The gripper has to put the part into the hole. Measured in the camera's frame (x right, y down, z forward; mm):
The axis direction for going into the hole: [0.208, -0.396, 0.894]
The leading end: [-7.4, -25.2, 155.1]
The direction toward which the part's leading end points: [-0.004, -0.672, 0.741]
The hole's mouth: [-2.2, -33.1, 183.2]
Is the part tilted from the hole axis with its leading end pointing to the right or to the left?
left

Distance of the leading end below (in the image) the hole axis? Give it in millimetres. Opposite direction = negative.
-4.0

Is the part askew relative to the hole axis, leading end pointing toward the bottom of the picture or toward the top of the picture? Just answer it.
up

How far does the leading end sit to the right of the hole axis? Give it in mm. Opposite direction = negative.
+1.0
